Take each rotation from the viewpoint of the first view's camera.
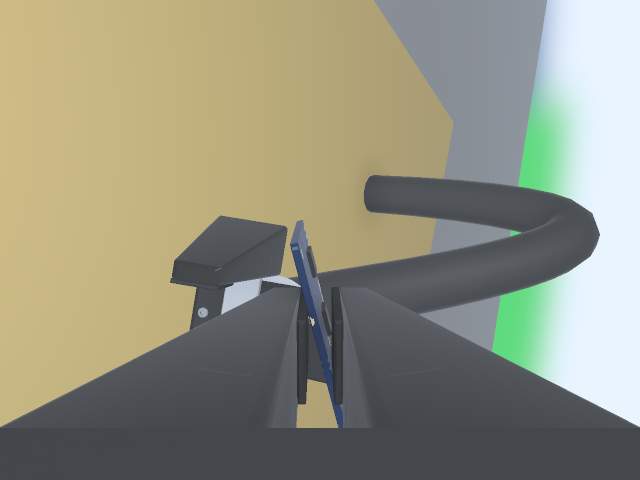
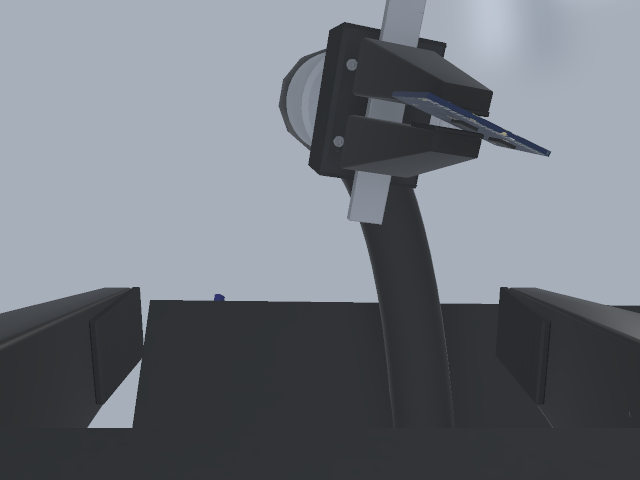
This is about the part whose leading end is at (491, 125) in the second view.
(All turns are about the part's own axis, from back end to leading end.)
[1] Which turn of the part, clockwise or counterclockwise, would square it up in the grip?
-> Clockwise
